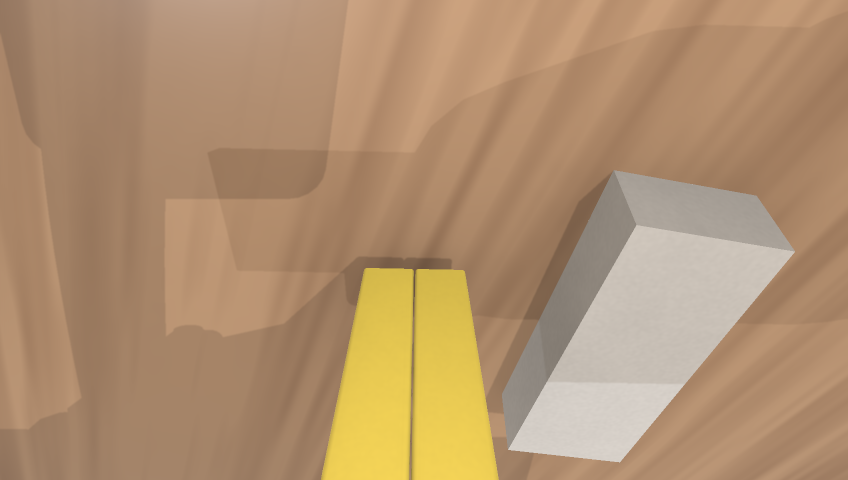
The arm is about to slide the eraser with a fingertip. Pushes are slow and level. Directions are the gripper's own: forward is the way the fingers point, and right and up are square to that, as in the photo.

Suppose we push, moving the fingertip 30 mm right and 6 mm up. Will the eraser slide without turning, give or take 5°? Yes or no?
No

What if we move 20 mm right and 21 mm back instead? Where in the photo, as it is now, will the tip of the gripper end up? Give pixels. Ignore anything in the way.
(576, 438)

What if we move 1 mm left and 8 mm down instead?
(408, 343)

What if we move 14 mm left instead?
(315, 305)
